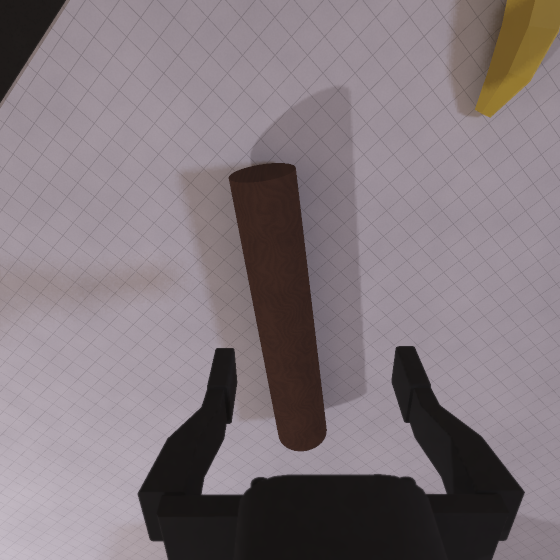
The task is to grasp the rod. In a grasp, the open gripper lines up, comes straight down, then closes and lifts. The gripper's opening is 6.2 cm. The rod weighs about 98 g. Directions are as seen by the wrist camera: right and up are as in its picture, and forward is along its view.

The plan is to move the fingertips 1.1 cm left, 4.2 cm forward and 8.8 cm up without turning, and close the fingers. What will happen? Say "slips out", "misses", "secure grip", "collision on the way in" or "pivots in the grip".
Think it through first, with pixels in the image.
Open fingertips: [221, 170] and [347, 168]
Their height above the table: 1.9 cm
Way in: clear.
The fingers overlap it by 1.5 cm from their tips.
Width at the pads: 3.4 cm
Once gripped, the pads press on it about 10° from head-on.
Weight: about 98 g
Center of mass: [285, 323], 9.0 cm horizontally from the middle of where it's gripped
The pads can hold that.
Answer: secure grip

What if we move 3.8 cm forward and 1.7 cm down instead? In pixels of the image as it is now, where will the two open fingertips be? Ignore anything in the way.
[244, 385] and [372, 384]
